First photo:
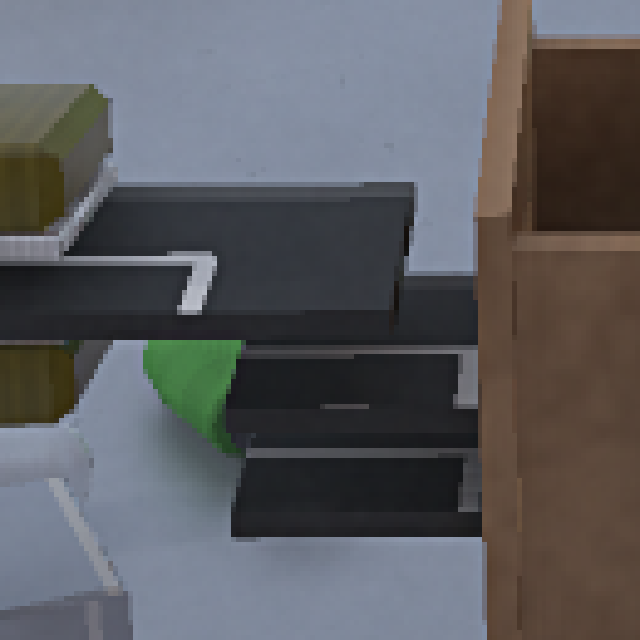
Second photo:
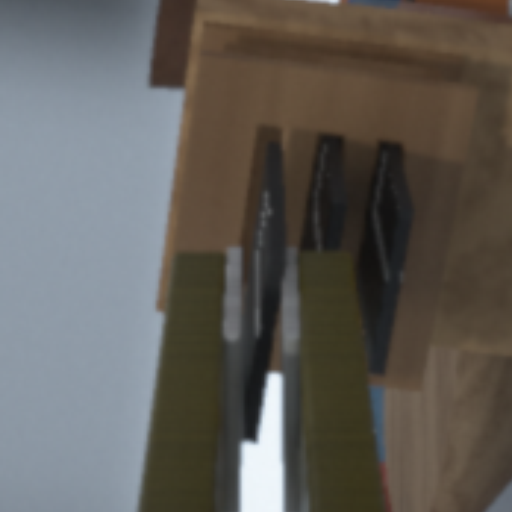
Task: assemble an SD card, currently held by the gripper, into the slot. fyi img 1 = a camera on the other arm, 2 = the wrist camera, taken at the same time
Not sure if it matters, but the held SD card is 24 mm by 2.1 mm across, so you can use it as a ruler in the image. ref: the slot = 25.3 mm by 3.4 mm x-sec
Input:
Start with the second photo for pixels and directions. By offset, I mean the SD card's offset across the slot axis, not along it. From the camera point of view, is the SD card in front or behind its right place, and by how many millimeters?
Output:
In front, 1.5 mm
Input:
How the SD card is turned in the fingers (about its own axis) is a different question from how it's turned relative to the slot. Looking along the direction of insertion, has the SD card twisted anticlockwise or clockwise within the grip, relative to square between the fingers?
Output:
clockwise
